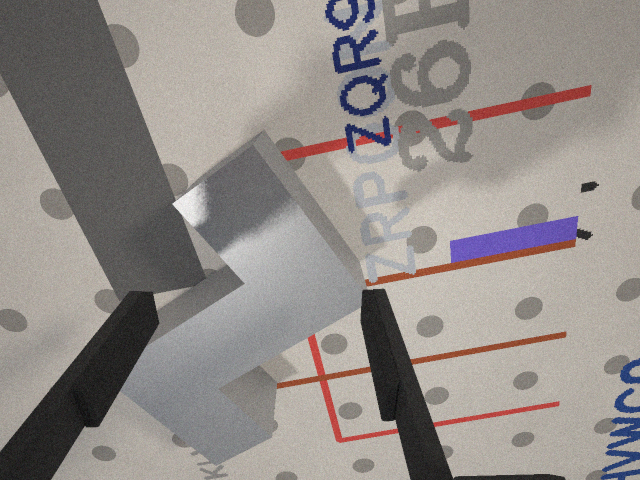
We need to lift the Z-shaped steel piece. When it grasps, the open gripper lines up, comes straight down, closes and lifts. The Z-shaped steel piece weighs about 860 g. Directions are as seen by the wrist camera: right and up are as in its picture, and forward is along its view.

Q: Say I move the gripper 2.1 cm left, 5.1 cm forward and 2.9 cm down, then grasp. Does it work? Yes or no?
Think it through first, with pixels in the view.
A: Open fingertips: (160, 359) and (290, 357)
Their height above the table: 1.3 cm
Way in: a finger hits the Z-shaped steel piece at (142, 397).
Answer: No

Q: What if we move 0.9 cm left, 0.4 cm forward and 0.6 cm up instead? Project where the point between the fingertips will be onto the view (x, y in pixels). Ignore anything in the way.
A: (225, 279)

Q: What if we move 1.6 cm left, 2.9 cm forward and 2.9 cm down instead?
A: (226, 378)

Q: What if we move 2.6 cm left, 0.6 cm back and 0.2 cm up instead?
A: (140, 303)

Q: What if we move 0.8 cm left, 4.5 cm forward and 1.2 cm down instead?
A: (258, 317)

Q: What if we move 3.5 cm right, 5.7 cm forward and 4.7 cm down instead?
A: (372, 397)

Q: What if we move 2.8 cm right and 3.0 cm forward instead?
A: (362, 289)

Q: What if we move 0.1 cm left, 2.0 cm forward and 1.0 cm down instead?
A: (268, 326)
